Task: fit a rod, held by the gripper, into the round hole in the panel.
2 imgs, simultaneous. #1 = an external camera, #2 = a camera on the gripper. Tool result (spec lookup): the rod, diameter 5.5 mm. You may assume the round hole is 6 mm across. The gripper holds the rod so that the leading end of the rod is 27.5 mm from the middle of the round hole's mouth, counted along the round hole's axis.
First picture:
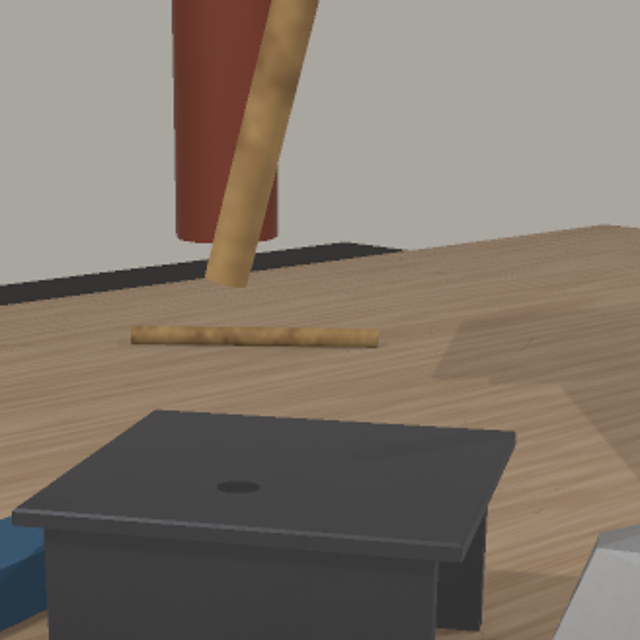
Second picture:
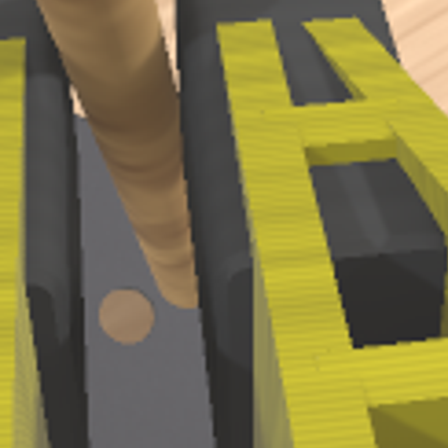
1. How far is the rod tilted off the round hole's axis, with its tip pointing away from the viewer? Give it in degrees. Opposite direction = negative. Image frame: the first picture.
3
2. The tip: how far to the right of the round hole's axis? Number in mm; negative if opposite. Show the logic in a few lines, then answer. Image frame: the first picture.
Tip at (225, 281), round hole at (238, 487)
Gap along the axis ≈ 27.5 mm
Pushed straight in, it lands at (226, 489)
Its miss has a component of 11.3 px to the left
Scale that way ≈ 7.48 px/mm
Offset = 11.3 / 7.48 = 1.5 mm
Final answer: -1.5
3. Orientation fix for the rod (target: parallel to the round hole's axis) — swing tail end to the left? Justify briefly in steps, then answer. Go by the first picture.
Tip at (225, 281)
30 mm back along its center line: (285, 39)
If it were straight, that would be at (224, 31)
The difference has a component of 61.3 px to the right
At about 8.29 px/mm, that's 61.3 / 8.29 = 7.4 mm
Its tail end leans asin(7.4 / 30) = 14° that way, so its tip points to the left
Final answer: Yes
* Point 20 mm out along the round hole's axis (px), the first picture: (237, 338)
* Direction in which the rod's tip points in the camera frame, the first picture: [-0.24, 0.89, 0.38]
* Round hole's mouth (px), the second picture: (128, 314)
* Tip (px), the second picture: (188, 277)
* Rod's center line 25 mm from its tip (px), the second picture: (165, 206)
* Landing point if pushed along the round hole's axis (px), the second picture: (143, 309)
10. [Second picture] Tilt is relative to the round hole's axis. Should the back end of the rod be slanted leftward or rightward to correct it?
It should be slanted rightward.
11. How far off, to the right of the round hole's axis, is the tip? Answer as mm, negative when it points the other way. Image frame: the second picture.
1.6
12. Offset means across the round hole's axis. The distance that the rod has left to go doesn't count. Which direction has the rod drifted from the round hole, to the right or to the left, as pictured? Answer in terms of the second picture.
It has drifted to the right.
